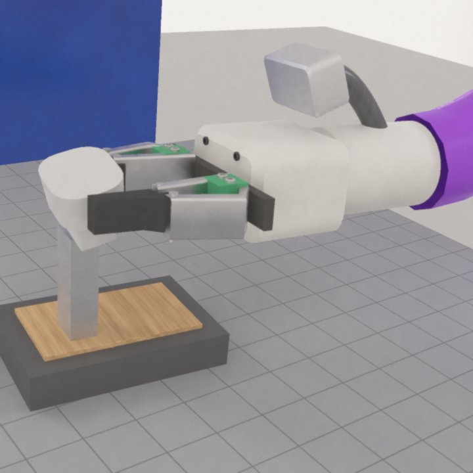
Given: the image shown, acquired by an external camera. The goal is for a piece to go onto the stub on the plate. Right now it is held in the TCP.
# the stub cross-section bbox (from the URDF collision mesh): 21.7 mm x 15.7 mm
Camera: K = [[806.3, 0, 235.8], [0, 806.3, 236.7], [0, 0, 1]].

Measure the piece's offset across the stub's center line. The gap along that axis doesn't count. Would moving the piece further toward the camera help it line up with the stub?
No
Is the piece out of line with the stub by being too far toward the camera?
Yes
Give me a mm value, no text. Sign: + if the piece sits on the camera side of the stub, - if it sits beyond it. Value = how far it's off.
11.4
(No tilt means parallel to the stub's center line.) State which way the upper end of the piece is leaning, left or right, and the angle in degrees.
Left, 8 degrees
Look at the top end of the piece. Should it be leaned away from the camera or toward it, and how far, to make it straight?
Away from the camera, 14 degrees
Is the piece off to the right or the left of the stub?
It's off to the right.
